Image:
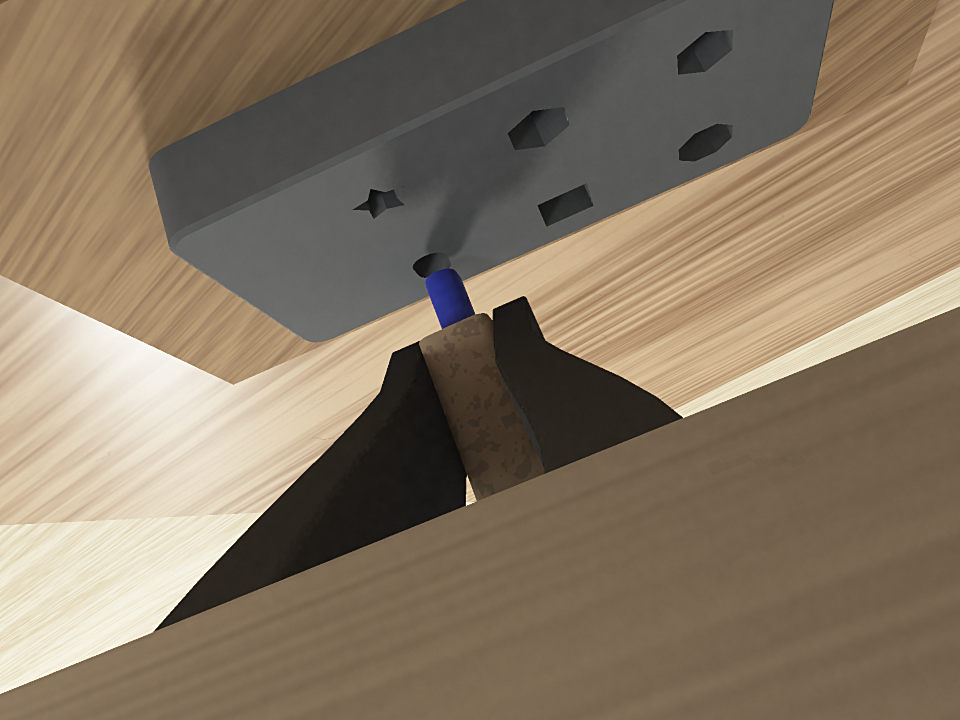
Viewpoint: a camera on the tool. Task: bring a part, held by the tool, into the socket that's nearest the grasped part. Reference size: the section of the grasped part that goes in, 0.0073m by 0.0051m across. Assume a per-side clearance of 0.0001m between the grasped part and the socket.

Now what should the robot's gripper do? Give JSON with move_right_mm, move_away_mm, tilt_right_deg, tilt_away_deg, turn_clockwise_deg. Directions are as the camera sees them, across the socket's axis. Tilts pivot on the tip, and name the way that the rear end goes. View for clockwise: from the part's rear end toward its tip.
{"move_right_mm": -0.7, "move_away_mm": -0.3, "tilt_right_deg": -1, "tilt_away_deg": 0, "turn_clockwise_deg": 0}
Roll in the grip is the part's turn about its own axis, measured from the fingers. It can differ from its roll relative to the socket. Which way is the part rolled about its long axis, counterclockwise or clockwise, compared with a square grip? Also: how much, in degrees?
0.0°
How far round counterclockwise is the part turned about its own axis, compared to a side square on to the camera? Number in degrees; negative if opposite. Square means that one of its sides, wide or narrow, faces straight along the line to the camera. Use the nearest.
7.8
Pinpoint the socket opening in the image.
(432, 265)
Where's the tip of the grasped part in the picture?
(442, 280)
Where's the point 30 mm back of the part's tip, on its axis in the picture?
(514, 465)
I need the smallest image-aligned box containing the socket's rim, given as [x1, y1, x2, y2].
[412, 252, 451, 277]
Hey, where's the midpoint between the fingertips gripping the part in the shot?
(480, 368)
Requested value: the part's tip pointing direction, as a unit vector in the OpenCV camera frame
[-0.34, -0.88, 0.33]
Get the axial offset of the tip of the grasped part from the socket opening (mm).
2.7 mm
